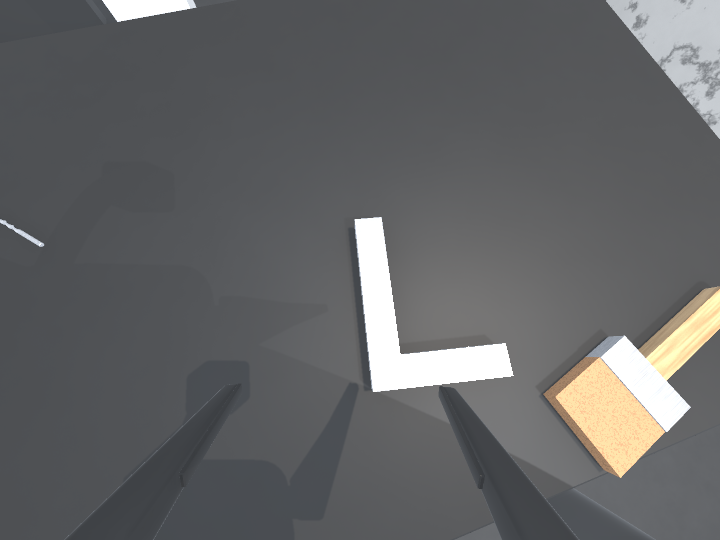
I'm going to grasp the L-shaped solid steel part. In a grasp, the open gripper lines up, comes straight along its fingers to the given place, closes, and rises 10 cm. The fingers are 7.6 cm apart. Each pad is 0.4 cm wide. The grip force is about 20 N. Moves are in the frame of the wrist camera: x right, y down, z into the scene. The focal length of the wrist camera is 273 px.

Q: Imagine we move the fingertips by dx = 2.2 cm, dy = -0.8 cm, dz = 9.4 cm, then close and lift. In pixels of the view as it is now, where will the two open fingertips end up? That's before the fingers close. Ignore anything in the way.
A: [327, 320] and [431, 322]

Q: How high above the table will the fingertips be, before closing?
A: 0.8 cm

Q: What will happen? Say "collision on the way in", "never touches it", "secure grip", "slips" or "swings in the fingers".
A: secure grip
